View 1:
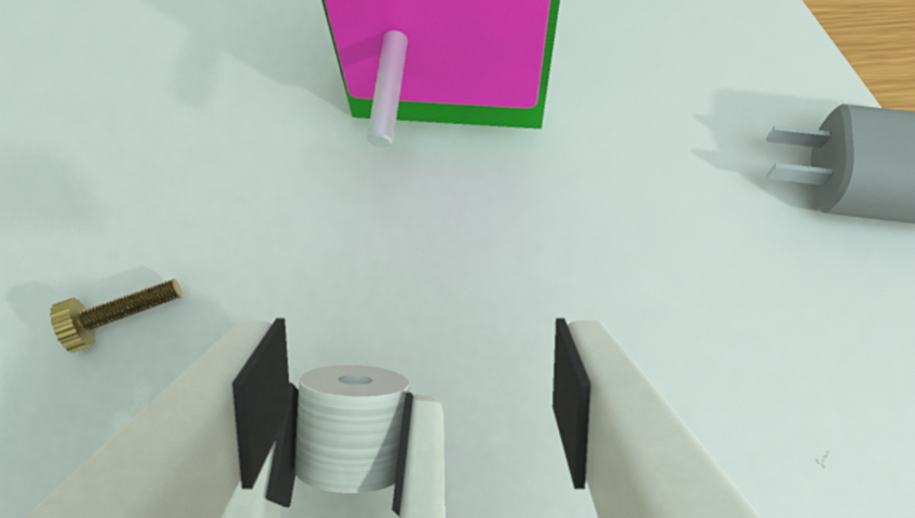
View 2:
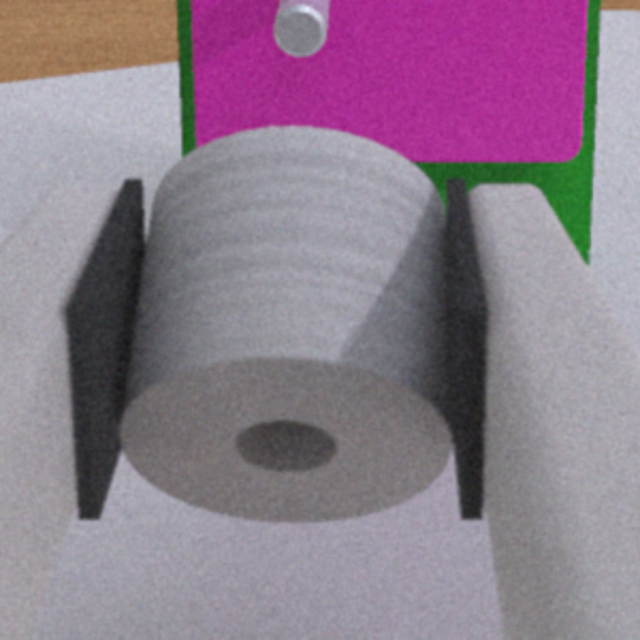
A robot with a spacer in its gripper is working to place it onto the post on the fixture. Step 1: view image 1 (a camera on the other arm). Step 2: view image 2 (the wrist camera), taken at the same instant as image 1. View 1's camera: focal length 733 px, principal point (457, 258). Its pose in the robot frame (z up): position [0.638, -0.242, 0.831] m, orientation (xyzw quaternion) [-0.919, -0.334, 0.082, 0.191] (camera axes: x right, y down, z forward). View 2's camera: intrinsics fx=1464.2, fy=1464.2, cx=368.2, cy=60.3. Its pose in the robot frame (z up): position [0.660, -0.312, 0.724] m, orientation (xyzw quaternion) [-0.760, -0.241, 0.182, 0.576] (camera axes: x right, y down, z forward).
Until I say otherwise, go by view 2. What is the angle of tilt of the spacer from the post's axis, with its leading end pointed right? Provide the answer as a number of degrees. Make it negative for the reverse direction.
1

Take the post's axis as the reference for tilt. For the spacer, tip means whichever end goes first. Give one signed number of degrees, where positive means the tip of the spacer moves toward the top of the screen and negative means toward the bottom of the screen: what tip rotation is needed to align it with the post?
-31

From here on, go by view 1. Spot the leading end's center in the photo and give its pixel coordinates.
(355, 379)

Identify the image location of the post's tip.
(379, 142)

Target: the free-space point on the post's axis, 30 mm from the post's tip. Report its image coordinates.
(362, 255)

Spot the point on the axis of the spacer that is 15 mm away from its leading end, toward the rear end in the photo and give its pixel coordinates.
(351, 448)

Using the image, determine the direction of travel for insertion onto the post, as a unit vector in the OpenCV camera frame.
[0.09, -0.91, 0.40]

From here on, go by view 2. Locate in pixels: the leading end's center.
(299, 219)

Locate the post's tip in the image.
(299, 32)

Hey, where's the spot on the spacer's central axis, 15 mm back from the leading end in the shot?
(289, 388)

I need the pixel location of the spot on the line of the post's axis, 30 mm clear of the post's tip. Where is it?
(285, 110)

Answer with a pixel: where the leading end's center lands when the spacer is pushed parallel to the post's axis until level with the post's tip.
(322, 32)

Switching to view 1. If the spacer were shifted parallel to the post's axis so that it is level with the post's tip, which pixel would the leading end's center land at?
(390, 142)
